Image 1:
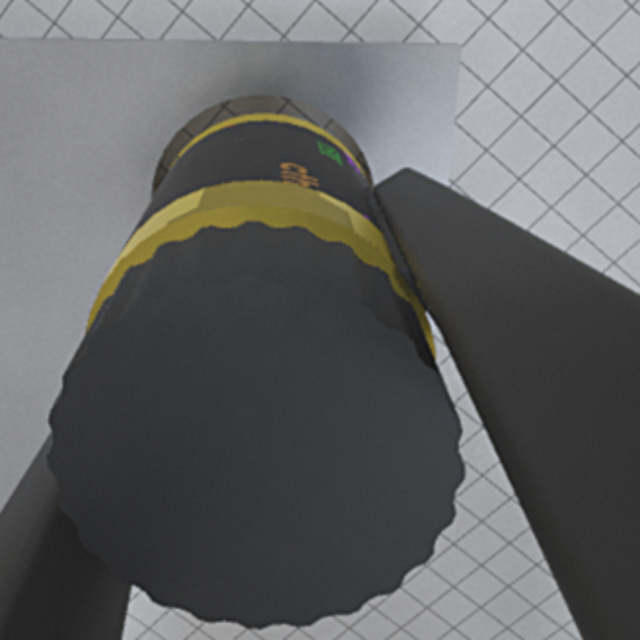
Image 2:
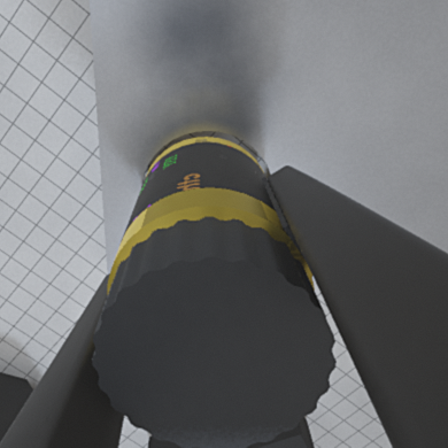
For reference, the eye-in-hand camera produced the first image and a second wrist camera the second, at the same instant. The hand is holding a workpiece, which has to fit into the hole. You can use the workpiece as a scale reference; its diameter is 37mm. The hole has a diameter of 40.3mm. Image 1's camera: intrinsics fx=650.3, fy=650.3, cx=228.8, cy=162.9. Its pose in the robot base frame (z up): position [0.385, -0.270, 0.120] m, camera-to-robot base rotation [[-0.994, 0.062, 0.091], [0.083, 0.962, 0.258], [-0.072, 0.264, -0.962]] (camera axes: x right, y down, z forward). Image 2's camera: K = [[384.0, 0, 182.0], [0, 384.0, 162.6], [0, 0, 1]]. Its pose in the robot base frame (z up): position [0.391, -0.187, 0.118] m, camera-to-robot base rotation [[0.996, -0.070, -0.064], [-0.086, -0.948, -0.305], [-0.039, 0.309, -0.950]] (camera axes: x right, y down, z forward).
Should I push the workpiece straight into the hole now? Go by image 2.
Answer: Yes. It's lined up and straight, so push it straight in.
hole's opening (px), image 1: (261, 206)
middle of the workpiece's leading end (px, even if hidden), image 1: (265, 214)
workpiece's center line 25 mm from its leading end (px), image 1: (261, 275)
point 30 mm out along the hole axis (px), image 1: (256, 279)
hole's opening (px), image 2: (207, 195)
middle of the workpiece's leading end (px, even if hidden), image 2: (205, 195)
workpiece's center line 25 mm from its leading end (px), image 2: (206, 236)
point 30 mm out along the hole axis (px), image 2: (209, 246)
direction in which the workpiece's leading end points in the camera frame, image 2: [0.04, -0.31, 0.95]
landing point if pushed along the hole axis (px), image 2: (205, 192)
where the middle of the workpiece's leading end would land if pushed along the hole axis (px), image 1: (265, 211)
